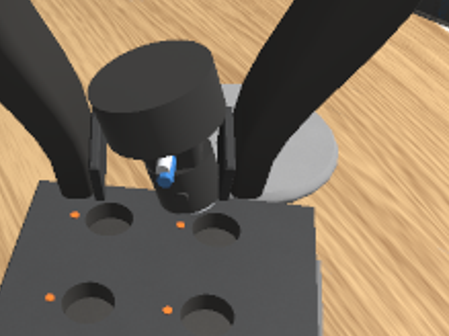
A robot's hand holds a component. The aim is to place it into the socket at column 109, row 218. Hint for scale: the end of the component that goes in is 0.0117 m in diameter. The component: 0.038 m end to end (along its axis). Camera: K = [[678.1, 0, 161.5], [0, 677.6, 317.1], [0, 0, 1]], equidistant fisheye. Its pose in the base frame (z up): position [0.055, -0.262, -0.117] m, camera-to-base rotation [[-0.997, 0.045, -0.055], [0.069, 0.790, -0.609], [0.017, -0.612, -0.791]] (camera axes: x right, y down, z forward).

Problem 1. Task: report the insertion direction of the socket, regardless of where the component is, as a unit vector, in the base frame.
[0.00, 0.00, -1.00]
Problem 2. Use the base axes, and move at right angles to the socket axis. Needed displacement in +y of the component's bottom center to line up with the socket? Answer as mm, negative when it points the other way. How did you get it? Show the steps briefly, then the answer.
Move right ≈ -21.3 mm, along [-1.00, 0.06, 0.00]
Move away from the camera ≈ 4.2 mm, along [-0.06, -1.00, 0.00]
y: -21.3 × 0.06 + 4.2 × -1.0 = -5.5 mm
=> -5.5
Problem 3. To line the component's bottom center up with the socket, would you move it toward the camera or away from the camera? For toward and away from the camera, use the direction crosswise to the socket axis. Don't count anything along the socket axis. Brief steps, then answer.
Bottom at [197, 208], socket at [109, 218]
Gap along the axis ≈ 7.9 mm
Pushed straight in, it lands at [195, 231]
Its miss has a component of 11.9 px toward the camera
Scale that way ≈ 2.82 px/mm
Offset = 11.9 / 2.82 = 4.2 mm
=> Away
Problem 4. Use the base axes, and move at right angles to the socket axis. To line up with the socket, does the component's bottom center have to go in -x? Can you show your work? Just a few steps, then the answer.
Move right ≈ -21.3 mm, along [-1.00, 0.06, 0.00]
Move away from the camera ≈ 4.2 mm, along [-0.06, -1.00, 0.00]
x: -21.3 × -1.0 + 4.2 × -0.06 = 21.0 mm
=> No
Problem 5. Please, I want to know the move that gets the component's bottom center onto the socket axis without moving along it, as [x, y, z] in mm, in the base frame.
[21.0, -5.6, 0.0]
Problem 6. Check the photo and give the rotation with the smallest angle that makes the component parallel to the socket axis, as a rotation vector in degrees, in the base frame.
[-2, -17, 0]
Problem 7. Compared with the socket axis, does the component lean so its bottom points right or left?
Right
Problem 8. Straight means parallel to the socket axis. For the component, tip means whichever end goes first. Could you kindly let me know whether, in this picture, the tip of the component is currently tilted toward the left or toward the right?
The tip is tilted toward the right.
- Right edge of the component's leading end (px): [210, 205]
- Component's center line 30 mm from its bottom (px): [160, 106]
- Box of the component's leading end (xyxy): [183, 198, 210, 217]
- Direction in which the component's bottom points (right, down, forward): [0.29, 0.60, 0.75]
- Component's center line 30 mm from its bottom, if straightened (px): [204, 103]
